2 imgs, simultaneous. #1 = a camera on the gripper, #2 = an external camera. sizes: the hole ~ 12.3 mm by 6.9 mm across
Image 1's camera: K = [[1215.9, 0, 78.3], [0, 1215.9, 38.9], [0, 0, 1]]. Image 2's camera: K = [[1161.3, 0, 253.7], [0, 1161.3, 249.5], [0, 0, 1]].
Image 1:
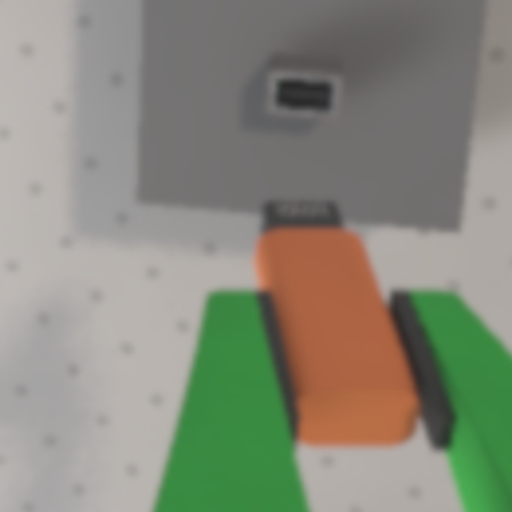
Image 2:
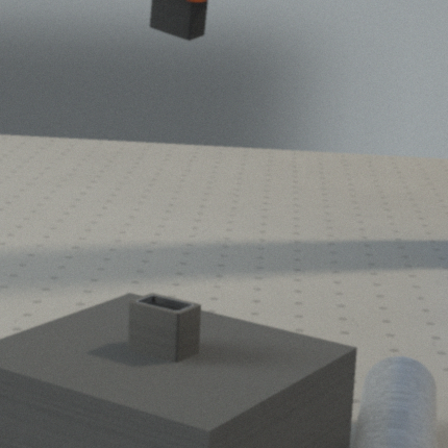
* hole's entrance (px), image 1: [304, 95]
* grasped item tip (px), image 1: [298, 217]
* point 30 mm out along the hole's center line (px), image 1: [301, 145]
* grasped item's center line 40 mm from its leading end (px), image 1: [347, 391]
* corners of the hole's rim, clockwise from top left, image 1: [275, 77], [334, 81], [332, 112], [273, 108]
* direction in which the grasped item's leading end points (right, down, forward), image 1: [0.00, -0.44, 0.90]
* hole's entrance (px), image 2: [164, 303]
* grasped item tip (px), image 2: [176, 31]
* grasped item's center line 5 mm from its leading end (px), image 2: [178, 10]
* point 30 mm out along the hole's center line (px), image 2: [168, 183]
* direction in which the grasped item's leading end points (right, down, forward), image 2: [-0.12, 0.87, 0.47]
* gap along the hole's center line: 66 mm
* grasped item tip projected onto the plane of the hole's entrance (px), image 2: [168, 301]
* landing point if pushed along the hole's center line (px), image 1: [304, 88]

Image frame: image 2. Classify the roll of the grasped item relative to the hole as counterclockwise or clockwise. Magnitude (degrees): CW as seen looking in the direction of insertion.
0.0°

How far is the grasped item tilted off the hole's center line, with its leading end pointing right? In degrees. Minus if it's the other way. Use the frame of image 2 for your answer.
-3.4

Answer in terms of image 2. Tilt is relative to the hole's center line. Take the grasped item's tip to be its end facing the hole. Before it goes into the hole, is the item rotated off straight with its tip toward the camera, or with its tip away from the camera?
It's rotated with its tip away from the camera.

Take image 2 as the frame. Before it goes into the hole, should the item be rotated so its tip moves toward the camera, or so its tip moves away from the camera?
It should be rotated so its tip moves toward the camera.

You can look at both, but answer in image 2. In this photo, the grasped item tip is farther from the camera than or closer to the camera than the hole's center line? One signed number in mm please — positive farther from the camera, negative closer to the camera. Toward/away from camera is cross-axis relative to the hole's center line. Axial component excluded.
+1

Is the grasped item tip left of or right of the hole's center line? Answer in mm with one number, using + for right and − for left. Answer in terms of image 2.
+1
